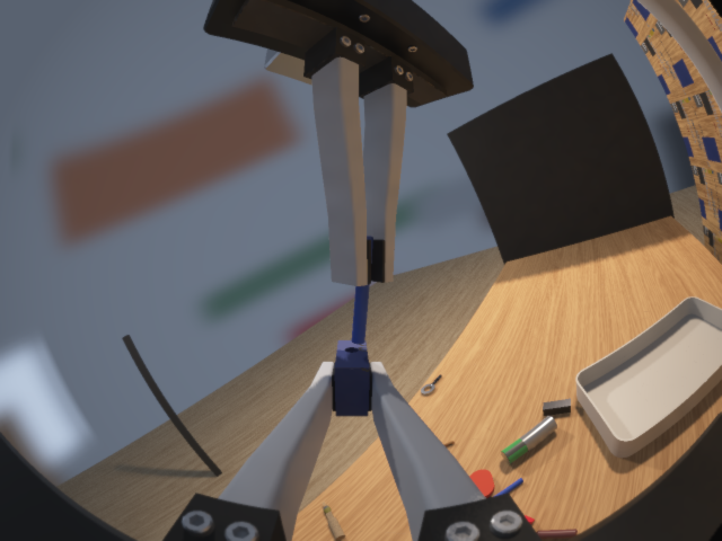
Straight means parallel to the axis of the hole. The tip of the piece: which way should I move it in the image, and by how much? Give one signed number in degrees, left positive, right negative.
-4°
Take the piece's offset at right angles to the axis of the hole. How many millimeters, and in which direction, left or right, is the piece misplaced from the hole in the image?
3.0 mm, right
